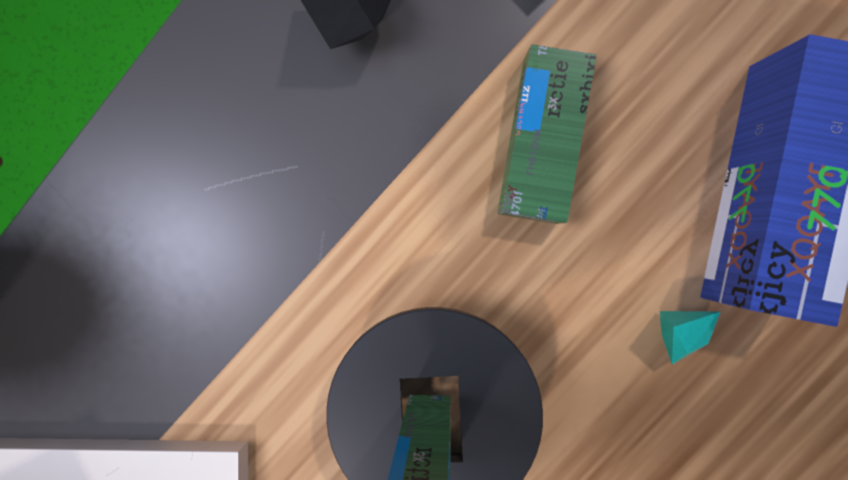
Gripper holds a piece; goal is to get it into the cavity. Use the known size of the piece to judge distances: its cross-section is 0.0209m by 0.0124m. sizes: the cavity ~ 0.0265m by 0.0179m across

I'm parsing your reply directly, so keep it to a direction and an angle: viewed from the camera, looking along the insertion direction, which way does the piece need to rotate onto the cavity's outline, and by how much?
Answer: counterclockwise 3°

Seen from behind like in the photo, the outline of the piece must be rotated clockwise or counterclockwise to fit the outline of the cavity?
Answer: counterclockwise

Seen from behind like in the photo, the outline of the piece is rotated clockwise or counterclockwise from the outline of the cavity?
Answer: clockwise

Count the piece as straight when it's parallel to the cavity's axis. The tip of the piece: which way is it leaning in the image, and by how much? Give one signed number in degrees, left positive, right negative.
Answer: -3°

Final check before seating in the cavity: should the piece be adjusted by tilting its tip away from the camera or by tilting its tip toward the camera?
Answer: It should be adjusted by tilting its tip 2° away from the camera.

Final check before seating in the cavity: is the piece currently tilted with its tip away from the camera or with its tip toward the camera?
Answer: It is tilted with its tip 2° toward the camera.

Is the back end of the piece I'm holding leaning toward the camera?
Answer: No.

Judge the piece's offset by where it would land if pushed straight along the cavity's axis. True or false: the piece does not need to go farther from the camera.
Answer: True

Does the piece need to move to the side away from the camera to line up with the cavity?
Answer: No
